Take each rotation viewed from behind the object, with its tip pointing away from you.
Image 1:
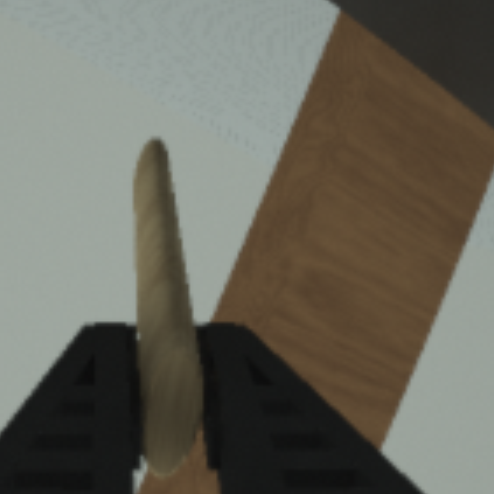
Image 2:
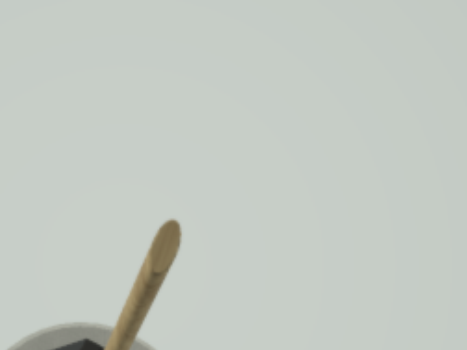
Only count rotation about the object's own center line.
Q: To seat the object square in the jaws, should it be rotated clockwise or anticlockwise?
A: Anticlockwise
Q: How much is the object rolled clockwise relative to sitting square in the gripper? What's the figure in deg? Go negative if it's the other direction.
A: 8
